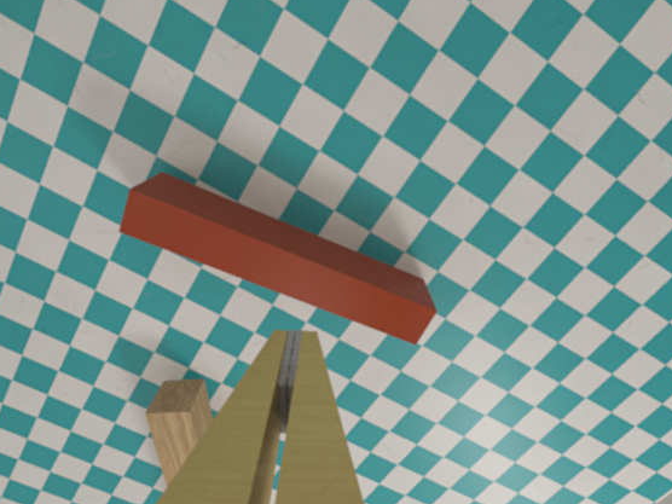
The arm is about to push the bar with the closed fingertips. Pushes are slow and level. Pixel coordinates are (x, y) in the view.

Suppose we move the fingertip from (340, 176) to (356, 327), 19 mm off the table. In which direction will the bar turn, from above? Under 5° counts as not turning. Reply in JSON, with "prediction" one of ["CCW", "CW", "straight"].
{"prediction": "CW"}
